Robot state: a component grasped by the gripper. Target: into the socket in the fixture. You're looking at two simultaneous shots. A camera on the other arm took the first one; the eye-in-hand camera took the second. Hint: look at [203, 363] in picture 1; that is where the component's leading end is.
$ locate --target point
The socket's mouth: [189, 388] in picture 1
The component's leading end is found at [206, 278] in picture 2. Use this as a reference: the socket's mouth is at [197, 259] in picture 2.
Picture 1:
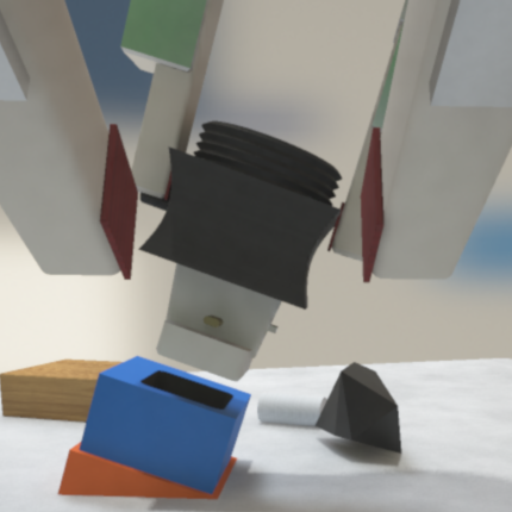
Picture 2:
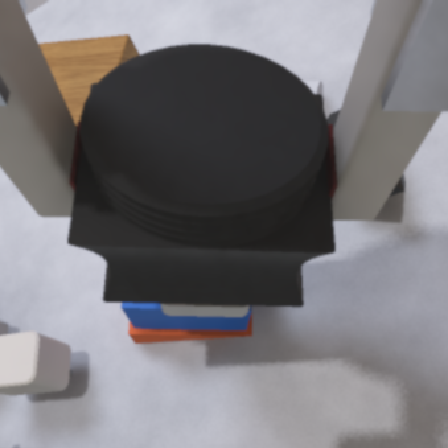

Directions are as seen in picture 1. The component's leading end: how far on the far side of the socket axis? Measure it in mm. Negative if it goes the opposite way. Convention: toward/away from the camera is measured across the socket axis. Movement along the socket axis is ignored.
-15
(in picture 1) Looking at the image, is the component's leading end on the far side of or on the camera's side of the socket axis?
camera's side
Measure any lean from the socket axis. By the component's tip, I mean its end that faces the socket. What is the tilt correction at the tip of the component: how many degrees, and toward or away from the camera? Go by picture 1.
2° away from the camera
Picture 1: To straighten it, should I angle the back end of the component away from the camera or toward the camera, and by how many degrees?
Toward the camera, 2 degrees
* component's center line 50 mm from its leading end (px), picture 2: [206, 200]
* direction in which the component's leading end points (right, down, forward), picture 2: [-0.05, 0.33, 0.94]
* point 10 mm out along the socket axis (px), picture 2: [196, 248]
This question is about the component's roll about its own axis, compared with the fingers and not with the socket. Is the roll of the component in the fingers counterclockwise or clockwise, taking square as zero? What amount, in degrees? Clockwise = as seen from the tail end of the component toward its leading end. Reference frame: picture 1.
0°
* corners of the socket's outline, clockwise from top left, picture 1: [137, 382], [159, 369], [235, 394], [223, 411]
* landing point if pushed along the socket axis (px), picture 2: [206, 291]
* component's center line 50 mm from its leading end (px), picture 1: [247, 230]
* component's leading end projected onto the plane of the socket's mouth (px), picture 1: [192, 399]
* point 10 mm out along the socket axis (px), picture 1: [196, 365]
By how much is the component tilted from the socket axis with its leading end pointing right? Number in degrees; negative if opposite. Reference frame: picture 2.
-1
